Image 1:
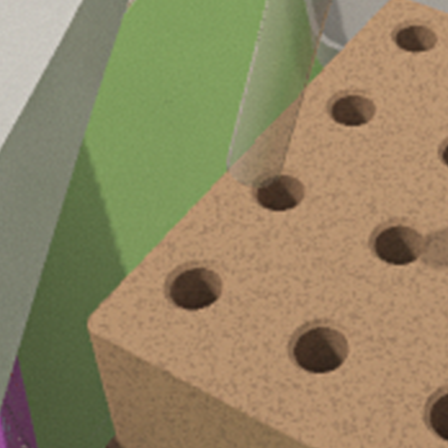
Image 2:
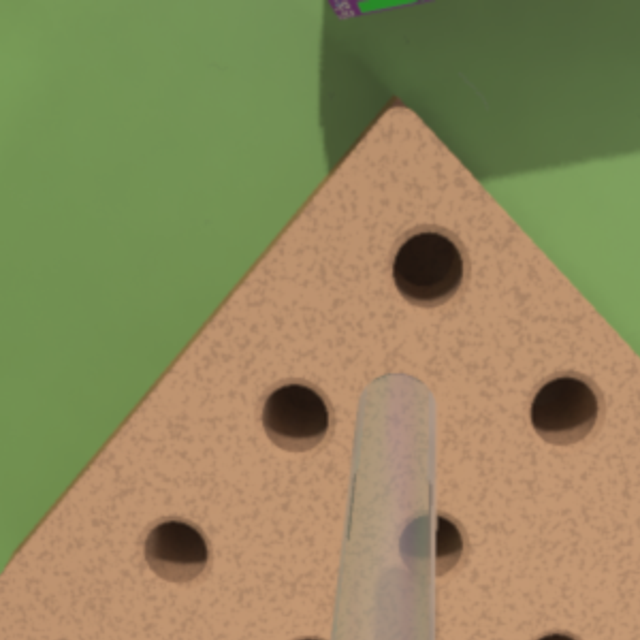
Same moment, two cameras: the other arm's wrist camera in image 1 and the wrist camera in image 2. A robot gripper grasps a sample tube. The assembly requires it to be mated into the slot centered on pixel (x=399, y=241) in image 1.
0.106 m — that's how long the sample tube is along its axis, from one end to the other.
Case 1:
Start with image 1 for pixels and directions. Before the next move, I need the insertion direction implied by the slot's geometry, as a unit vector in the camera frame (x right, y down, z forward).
[-0.01, 0.78, 0.62]
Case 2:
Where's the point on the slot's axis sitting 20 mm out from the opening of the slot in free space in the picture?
(398, 189)
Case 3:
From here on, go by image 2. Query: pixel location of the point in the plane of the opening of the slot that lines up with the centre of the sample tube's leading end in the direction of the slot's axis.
(397, 367)
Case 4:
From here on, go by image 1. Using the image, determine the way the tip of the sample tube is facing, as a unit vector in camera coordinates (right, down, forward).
[-0.27, 0.78, 0.57]
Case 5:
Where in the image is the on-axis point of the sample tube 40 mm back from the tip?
(288, 38)
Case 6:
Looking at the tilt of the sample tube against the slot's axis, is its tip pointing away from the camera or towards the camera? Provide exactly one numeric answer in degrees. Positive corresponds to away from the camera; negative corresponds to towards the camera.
-1
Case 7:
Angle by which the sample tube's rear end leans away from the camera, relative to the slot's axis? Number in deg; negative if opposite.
+1
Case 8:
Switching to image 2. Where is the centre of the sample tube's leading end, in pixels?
(397, 408)
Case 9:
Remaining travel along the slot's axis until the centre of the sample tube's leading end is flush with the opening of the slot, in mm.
43.8 mm
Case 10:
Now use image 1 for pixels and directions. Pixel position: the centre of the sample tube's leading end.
(253, 169)
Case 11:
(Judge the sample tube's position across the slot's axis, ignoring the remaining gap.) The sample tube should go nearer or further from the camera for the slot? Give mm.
Further, 12.3 mm.
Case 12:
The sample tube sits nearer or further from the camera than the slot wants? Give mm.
Nearer, 12.3 mm.
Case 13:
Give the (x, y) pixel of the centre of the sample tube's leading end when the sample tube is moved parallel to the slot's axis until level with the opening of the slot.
(267, 289)
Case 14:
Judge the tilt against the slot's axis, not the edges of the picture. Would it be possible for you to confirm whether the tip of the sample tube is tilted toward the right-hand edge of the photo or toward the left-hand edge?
It is tilted toward the left-hand edge.
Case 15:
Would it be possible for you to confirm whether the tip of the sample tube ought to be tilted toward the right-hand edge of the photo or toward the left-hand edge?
It ought to be tilted toward the right-hand edge.
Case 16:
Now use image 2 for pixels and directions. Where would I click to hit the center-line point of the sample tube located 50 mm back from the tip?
(386, 576)
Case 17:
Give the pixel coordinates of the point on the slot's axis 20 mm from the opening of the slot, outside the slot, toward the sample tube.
(433, 577)
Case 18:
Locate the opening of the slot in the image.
(430, 548)
